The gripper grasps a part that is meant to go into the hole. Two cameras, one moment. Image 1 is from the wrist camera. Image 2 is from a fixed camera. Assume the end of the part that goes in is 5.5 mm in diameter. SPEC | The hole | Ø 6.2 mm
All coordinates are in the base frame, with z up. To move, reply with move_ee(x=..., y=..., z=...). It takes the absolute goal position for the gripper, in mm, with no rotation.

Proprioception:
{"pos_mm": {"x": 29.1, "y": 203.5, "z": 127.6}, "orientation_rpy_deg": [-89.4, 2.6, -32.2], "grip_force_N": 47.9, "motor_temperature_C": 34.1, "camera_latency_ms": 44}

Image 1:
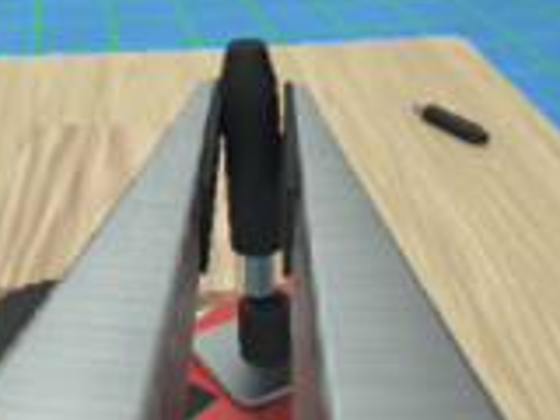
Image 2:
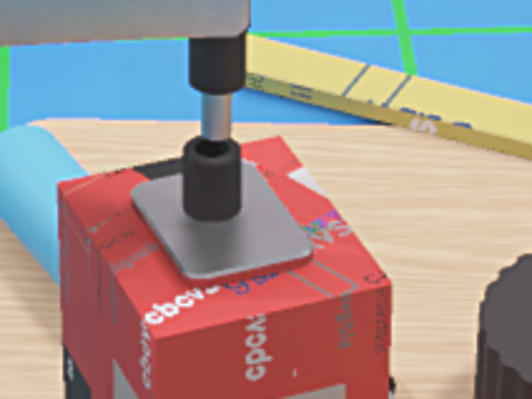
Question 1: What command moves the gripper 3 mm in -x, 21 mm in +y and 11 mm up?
move_ee(x=26.1, y=224.5, z=138.6)
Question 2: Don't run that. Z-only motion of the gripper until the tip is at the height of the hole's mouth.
move_ee(x=29.1, y=203.5, z=125.7)
